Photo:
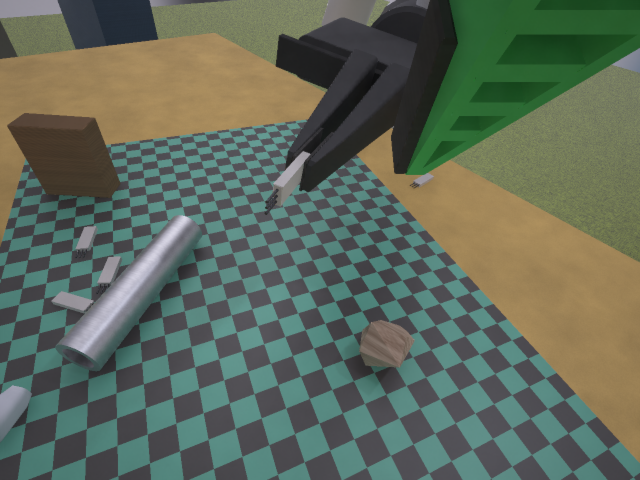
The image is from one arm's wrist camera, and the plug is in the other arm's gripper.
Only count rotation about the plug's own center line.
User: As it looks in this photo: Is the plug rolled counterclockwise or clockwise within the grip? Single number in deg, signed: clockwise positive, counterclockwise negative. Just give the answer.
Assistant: -1
